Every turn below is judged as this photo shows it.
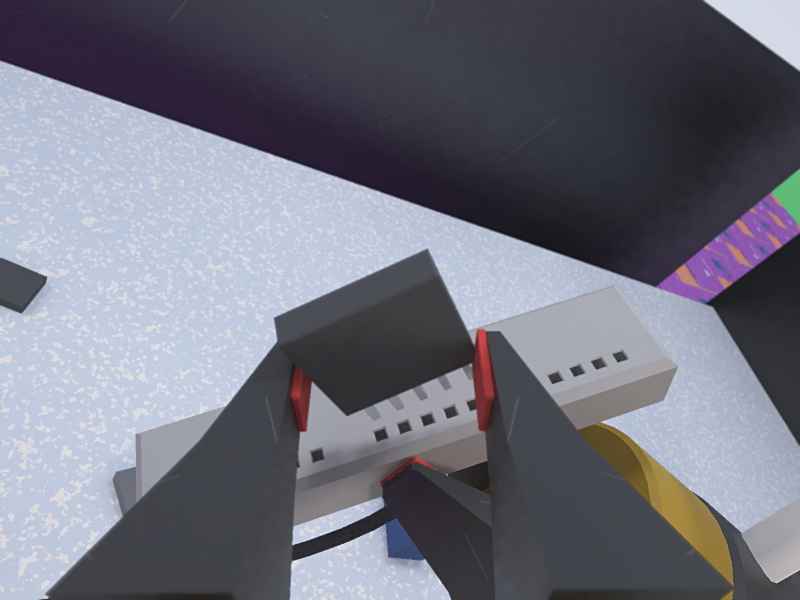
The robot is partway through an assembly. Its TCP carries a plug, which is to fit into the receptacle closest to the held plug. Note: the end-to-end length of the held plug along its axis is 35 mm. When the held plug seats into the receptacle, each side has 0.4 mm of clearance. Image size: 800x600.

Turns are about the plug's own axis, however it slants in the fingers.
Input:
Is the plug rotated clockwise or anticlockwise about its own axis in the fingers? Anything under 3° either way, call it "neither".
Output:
Anticlockwise
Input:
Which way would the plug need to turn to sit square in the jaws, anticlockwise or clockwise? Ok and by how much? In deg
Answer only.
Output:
Clockwise, 15°
